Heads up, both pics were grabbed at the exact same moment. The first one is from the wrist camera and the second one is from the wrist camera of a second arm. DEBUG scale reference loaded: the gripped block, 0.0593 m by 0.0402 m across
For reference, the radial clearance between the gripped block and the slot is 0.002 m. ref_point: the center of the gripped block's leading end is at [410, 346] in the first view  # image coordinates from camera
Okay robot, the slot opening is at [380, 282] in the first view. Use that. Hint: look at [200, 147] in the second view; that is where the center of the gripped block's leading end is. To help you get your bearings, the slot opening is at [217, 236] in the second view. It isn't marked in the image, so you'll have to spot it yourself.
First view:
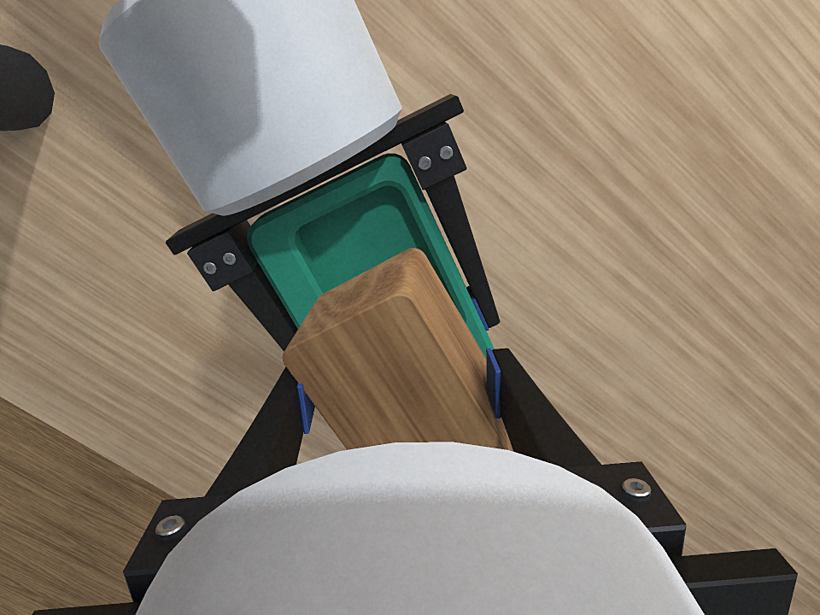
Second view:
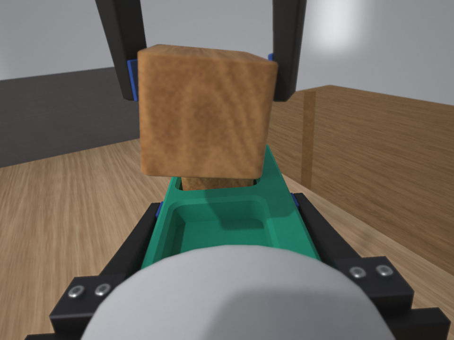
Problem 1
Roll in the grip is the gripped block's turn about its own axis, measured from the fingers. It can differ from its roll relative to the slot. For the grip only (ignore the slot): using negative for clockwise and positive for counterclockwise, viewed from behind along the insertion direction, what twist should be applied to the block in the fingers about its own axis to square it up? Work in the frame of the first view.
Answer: -27°

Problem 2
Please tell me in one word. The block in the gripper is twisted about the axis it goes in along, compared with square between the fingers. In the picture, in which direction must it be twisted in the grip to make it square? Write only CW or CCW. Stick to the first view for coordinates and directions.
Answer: CW

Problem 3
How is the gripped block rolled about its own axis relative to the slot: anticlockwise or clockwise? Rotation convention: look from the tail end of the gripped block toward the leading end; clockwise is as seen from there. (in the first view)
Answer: anticlockwise

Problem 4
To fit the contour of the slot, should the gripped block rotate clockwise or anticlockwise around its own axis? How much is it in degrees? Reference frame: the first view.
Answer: clockwise, 5°

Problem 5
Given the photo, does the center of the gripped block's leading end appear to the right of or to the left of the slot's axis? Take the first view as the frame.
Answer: right

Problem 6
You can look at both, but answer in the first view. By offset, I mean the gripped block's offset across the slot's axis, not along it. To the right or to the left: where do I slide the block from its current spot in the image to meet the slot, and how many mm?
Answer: To the left, 9.7 mm

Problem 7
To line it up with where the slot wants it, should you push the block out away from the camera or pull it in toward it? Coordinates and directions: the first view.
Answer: Pull in

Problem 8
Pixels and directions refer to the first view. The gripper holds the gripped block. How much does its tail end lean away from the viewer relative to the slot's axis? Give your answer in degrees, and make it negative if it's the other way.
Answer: 3

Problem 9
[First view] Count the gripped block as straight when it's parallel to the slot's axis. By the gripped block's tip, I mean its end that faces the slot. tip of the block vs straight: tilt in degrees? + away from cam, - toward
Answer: -3°

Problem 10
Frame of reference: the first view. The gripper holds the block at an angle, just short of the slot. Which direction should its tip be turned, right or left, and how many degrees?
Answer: Left, 8 degrees

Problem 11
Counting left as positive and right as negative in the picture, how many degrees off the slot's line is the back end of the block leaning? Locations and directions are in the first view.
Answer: 8°
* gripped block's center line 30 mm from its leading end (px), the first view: [400, 396]
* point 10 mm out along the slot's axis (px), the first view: [380, 290]
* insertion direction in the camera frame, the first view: [-0.04, -0.35, 0.93]
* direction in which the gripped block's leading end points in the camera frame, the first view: [0.10, -0.41, 0.91]
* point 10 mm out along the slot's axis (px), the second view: [215, 215]
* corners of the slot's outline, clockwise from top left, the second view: [173, 202], [261, 196], [286, 291], [147, 301]
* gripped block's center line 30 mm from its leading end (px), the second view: [204, 71]
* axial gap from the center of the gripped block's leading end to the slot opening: 34.3 mm
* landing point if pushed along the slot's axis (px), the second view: [207, 218]
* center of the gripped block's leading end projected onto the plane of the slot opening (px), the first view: [406, 309]

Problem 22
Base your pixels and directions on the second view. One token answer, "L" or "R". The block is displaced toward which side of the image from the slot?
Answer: L

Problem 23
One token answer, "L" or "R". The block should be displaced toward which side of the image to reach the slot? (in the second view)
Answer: R
